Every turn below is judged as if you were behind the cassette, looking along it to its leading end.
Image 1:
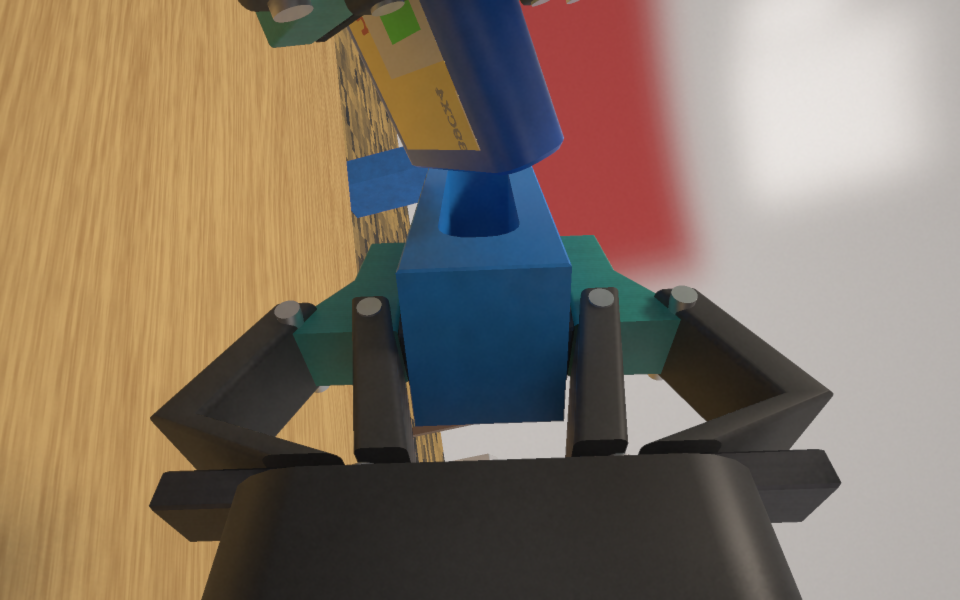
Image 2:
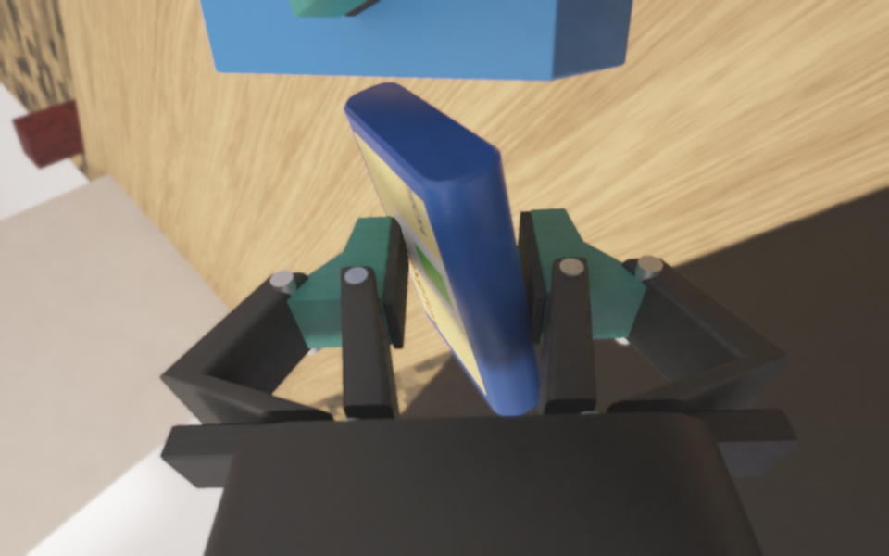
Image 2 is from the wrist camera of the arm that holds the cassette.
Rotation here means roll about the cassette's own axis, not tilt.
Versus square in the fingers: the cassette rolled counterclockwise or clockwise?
clockwise

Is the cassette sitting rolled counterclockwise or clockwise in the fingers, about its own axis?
clockwise
